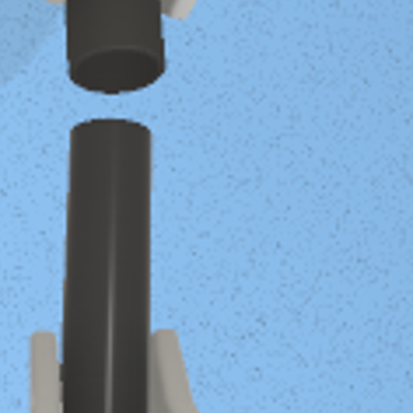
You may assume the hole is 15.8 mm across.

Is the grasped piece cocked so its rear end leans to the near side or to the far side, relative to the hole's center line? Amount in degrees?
Far side, 2°
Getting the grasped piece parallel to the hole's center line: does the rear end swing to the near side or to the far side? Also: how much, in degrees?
Near side, 2°
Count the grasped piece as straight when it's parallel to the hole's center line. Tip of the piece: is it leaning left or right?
Right.
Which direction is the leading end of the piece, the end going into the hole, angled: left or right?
right
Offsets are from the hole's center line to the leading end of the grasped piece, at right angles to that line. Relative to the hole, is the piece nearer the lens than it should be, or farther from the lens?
Farther
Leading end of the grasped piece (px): (110, 134)
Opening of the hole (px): (116, 72)
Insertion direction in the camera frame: [-0.01, -0.92, 0.40]
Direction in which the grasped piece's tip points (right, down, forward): [0.07, -0.93, 0.35]
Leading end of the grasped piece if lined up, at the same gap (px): (120, 125)
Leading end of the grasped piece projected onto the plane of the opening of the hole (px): (107, 81)
